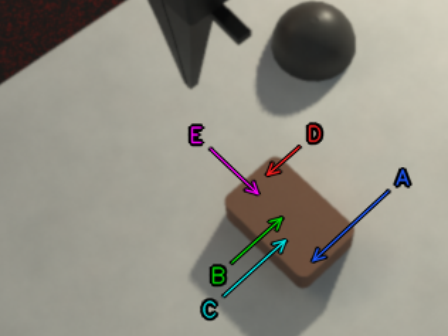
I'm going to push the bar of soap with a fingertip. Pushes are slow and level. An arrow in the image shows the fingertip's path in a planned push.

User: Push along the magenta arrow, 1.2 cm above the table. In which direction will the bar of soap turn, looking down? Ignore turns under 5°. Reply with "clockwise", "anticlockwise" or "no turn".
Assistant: no turn
